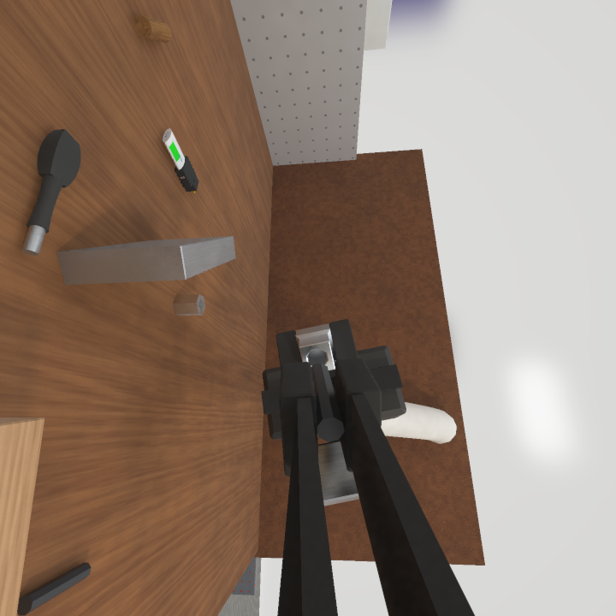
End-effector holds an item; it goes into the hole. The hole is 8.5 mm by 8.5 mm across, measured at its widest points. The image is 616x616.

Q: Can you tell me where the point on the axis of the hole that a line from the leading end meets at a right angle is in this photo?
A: (318, 368)

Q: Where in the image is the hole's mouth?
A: (317, 358)

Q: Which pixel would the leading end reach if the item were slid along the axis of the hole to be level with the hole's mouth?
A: (317, 361)

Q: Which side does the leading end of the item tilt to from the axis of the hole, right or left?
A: left

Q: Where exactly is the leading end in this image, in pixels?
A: (318, 372)

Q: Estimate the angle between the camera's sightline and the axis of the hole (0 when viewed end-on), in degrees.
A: 22°

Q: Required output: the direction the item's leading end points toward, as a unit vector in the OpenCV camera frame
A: [-0.05, -0.24, 0.97]

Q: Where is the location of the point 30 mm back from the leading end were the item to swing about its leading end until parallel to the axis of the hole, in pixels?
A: (322, 410)

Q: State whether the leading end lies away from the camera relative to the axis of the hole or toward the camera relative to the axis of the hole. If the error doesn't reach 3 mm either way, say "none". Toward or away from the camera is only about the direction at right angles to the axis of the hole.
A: none

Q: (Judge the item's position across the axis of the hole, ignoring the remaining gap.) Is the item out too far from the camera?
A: Yes

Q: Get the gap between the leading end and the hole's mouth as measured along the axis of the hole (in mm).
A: 10.9 mm

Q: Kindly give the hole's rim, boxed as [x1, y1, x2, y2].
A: [307, 349, 327, 367]
